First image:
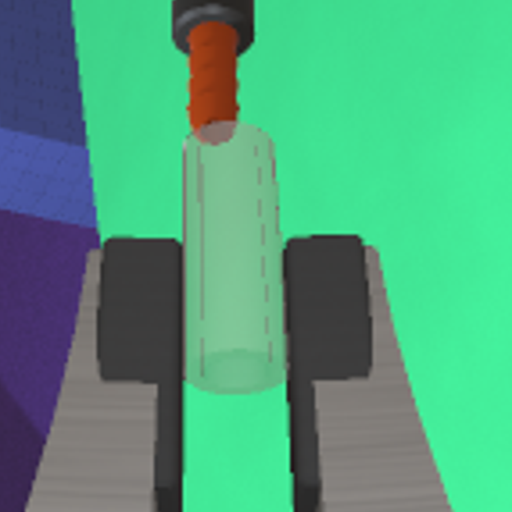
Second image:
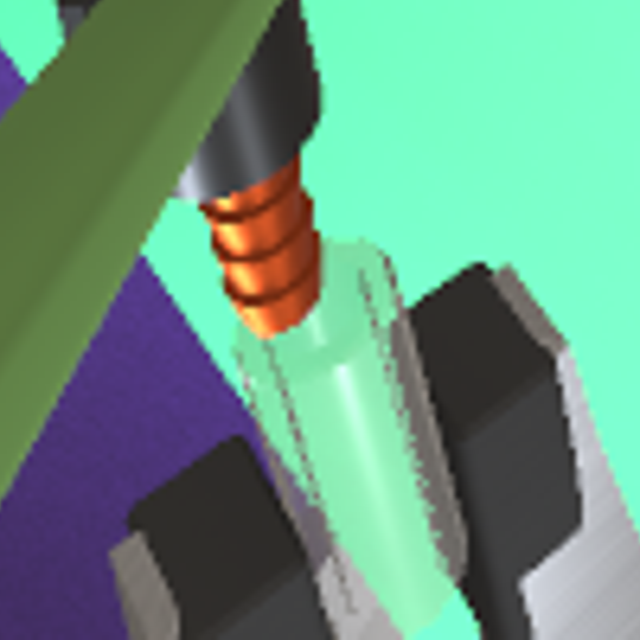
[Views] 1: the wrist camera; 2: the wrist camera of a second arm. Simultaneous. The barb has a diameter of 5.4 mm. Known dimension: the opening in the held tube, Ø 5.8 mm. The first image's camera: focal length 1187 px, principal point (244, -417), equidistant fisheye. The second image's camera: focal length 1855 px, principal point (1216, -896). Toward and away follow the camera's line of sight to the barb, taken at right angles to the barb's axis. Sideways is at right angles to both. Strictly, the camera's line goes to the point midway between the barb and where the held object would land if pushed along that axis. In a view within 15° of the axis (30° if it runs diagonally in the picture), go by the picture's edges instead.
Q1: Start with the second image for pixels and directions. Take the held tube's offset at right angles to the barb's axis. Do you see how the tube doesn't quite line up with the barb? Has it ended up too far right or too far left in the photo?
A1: It's ended up too far right.
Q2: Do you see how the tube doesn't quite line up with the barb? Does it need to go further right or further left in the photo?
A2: It needs to go further left.
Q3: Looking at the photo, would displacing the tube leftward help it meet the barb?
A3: Yes
